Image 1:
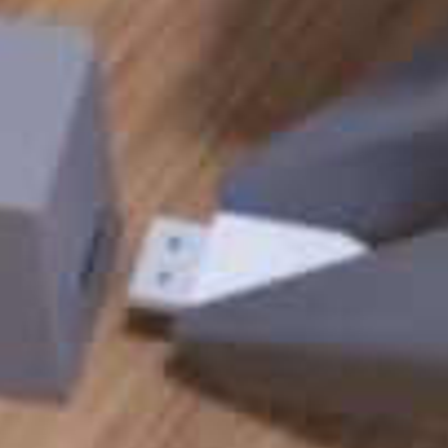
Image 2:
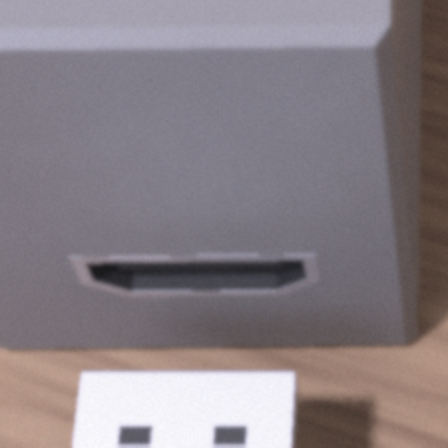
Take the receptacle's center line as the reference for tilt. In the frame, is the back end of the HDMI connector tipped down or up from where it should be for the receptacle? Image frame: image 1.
down

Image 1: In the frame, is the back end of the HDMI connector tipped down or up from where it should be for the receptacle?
down

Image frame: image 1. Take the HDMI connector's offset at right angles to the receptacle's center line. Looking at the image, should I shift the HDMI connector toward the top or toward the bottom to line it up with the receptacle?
Shift it toward the top of the image.

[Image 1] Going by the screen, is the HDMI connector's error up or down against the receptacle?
The error is down on the screen.

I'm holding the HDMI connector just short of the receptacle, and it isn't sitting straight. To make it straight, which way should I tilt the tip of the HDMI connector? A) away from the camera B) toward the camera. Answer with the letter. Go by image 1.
A

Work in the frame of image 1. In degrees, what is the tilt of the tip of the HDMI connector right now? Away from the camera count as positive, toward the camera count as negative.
-1.8°

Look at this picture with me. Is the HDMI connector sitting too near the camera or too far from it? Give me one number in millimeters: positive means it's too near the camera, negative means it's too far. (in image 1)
-1 mm

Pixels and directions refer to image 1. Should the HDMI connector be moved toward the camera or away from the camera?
toward the camera
